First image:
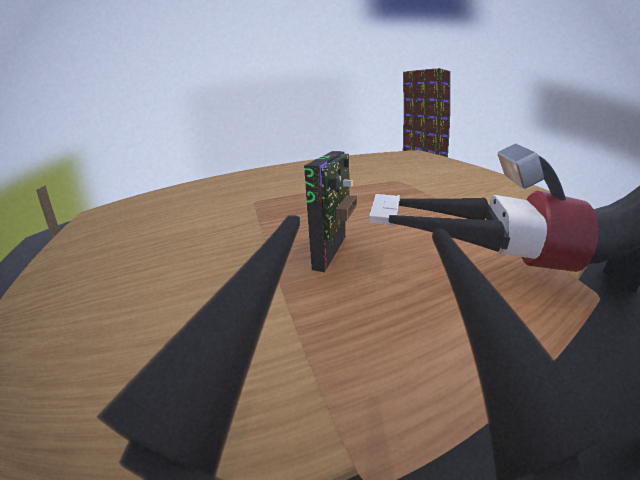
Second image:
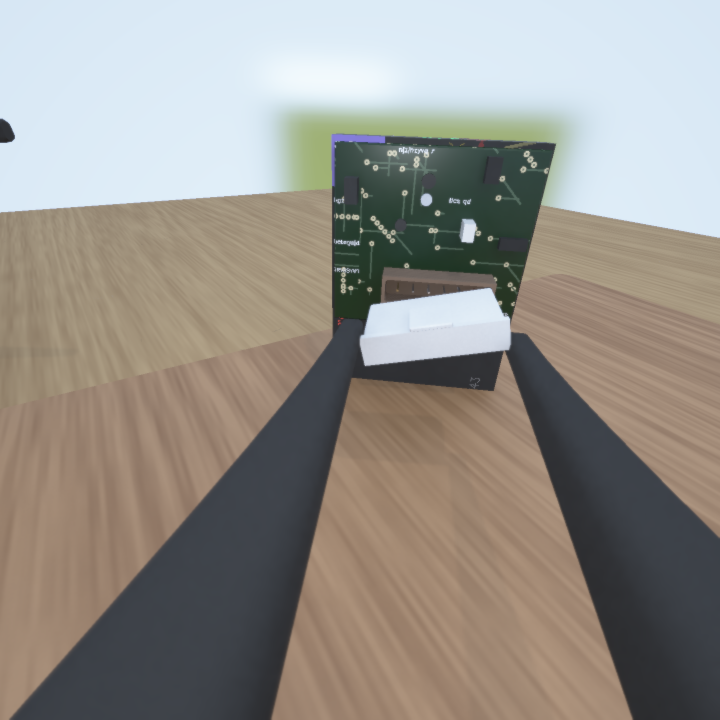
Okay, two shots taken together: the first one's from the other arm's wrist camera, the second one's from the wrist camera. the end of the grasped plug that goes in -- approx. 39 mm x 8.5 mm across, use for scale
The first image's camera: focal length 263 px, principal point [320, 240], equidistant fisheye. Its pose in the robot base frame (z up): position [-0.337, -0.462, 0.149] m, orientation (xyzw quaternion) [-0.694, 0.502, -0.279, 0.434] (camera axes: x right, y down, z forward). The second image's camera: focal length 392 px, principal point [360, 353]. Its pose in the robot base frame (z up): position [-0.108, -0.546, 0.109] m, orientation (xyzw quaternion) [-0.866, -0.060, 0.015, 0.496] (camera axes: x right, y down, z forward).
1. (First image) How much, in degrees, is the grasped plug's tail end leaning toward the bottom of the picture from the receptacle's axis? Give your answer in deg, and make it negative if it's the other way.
0.0
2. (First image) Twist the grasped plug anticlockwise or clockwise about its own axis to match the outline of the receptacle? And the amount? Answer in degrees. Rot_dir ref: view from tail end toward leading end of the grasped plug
13.6 deg clockwise
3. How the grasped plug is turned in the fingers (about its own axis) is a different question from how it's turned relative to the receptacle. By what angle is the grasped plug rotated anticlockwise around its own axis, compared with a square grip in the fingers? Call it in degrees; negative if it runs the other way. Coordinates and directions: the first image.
13.6
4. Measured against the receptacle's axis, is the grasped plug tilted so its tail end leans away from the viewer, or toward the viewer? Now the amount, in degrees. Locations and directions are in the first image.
0.0 deg
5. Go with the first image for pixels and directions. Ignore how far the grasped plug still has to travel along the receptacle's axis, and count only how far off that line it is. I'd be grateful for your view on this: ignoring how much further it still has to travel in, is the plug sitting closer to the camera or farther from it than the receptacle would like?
closer
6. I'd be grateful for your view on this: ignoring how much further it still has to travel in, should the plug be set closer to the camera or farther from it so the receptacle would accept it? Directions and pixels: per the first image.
farther
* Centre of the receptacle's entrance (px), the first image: [352, 207]
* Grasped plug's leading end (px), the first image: [372, 207]
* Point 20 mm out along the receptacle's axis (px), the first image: [371, 209]
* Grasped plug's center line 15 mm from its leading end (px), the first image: [387, 209]
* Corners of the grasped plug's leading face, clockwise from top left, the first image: [375, 193], [375, 200], [369, 223], [369, 215]
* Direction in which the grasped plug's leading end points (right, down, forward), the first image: [-0.94, -0.12, 0.32]
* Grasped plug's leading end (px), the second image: [430, 308]
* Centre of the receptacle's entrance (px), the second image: [436, 295]
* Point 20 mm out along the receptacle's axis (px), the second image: [439, 317]
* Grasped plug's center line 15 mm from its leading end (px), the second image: [432, 328]
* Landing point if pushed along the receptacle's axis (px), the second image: [428, 285]
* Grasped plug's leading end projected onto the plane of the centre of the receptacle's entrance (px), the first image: [351, 205]
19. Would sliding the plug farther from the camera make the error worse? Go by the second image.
No
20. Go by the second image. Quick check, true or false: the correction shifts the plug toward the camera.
False
